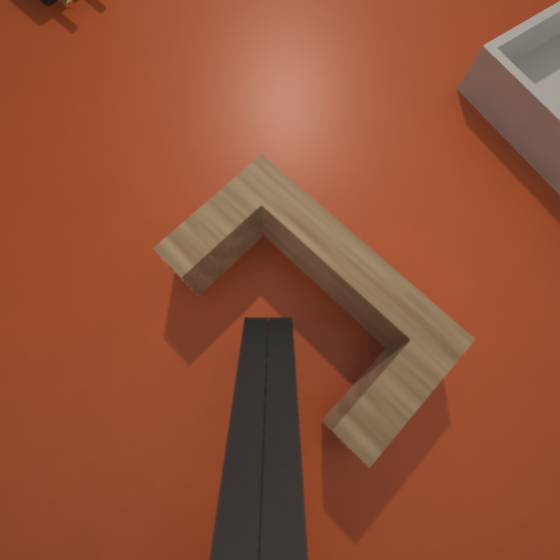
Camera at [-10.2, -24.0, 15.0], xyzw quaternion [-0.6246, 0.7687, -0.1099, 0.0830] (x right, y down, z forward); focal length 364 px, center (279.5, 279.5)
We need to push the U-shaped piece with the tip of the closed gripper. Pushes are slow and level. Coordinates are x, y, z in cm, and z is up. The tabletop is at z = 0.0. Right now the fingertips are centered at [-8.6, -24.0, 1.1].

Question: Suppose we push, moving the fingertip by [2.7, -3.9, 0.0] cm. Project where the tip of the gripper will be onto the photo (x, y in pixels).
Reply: [349, 255]

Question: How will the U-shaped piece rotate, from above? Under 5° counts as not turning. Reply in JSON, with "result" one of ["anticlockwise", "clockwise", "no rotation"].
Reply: {"result": "no rotation"}

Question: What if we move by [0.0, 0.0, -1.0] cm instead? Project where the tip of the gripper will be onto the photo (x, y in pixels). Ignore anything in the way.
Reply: [269, 343]
